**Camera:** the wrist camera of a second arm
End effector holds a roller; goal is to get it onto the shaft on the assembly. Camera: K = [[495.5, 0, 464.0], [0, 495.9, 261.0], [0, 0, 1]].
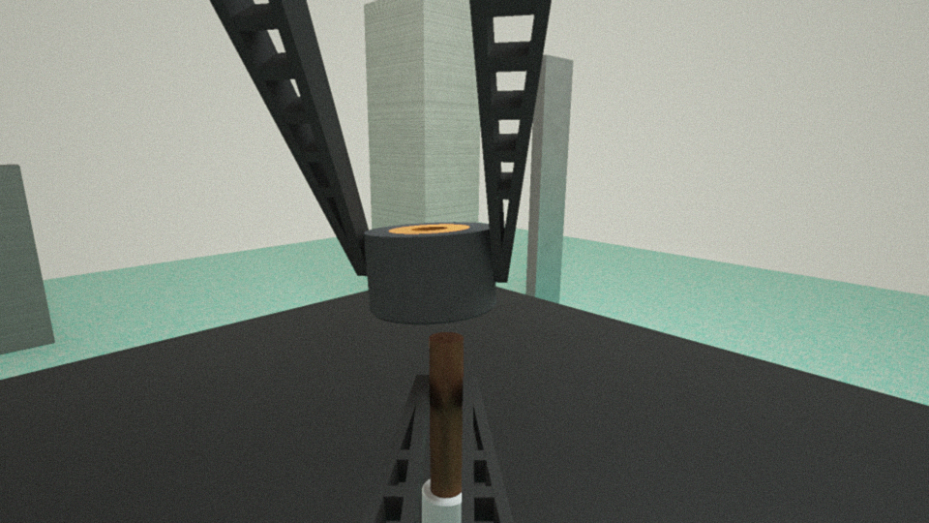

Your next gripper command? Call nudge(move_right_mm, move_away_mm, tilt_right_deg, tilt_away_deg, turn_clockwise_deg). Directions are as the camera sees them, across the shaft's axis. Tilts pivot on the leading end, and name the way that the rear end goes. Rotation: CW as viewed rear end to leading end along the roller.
nudge(3.4, -2.1, 3, -1, 0)
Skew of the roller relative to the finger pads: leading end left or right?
right
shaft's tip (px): (446,337)
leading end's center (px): (433,306)
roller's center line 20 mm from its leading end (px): (429,235)
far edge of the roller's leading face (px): (434,292)
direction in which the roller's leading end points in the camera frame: [0.04, 0.98, 0.17]
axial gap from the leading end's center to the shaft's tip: 8.4 mm
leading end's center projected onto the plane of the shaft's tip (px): (433,335)
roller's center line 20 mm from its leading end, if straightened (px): (433,235)
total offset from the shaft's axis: 4.0 mm
